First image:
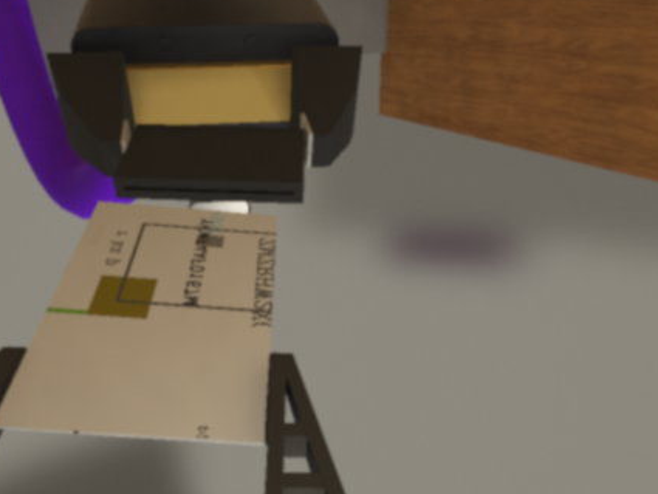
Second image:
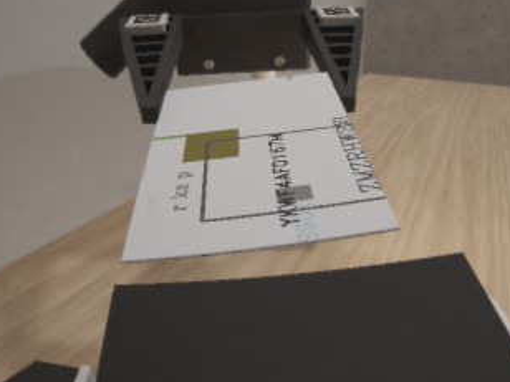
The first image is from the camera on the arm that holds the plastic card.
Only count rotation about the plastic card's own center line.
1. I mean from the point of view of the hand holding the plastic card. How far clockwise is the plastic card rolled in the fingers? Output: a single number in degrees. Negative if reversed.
+4
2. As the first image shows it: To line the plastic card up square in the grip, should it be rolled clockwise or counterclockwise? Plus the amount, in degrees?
4 degrees counterclockwise
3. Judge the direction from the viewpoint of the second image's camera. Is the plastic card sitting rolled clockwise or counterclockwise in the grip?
counterclockwise
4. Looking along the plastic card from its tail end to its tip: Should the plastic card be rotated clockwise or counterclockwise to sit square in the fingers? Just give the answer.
counterclockwise
